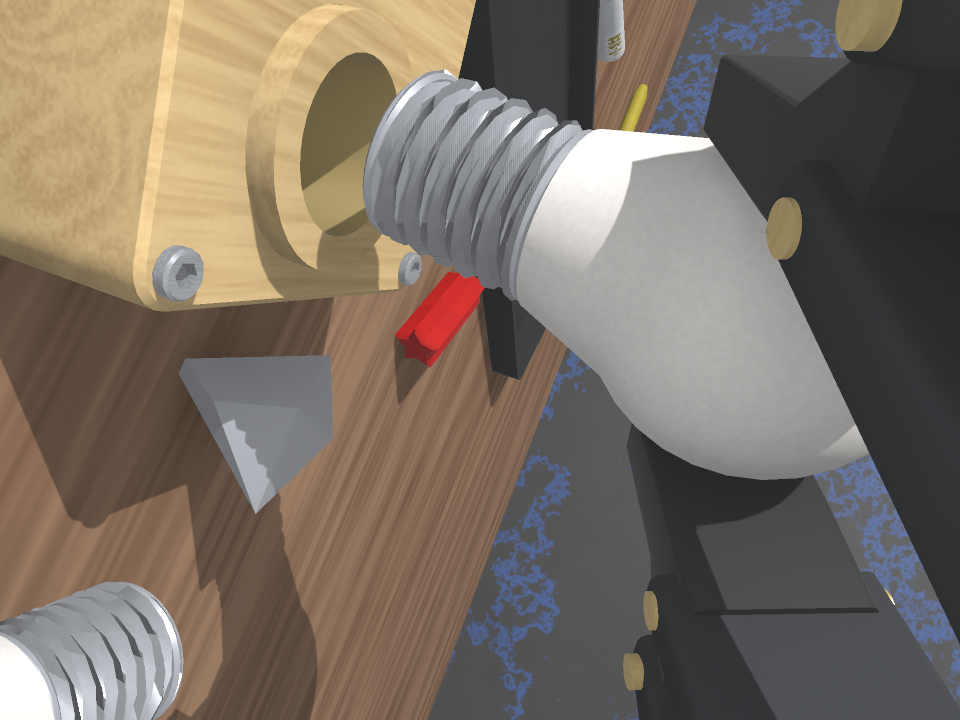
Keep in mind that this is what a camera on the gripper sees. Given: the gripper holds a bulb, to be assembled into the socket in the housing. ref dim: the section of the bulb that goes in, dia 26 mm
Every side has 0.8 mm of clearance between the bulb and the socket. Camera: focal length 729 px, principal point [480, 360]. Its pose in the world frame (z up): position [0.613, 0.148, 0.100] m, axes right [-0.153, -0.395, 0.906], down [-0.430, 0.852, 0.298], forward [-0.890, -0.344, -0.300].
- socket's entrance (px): [354, 148]
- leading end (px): [413, 155]
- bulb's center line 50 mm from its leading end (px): [731, 295]
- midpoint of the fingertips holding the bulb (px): [748, 292]
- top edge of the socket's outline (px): [372, 54]
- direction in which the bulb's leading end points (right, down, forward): [-0.83, -0.45, 0.32]
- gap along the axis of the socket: 0.0101 m
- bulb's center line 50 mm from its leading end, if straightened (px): [756, 239]
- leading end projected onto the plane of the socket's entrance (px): [355, 141]

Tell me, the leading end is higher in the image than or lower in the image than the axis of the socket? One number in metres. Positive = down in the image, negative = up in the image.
-0.0010

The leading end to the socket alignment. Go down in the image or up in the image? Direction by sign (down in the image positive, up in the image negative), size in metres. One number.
0.0010

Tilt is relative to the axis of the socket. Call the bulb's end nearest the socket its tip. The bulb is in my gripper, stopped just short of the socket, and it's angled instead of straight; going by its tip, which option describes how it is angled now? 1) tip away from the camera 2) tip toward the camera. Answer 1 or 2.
1

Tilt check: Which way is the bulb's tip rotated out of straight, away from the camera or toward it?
The tip is rotated 4.0° away from the camera.

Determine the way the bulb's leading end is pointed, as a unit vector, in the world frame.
[0.03, -0.16, -0.99]

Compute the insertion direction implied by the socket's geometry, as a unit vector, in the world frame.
[0.00, 0.00, -1.00]

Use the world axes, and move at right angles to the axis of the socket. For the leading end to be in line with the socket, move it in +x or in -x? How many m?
-x, 0.0007 m

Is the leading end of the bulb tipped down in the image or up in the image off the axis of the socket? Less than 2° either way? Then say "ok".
up

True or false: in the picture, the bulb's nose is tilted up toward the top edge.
True

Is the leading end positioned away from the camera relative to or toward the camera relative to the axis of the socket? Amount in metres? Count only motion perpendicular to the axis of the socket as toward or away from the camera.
toward, 0.0001 m
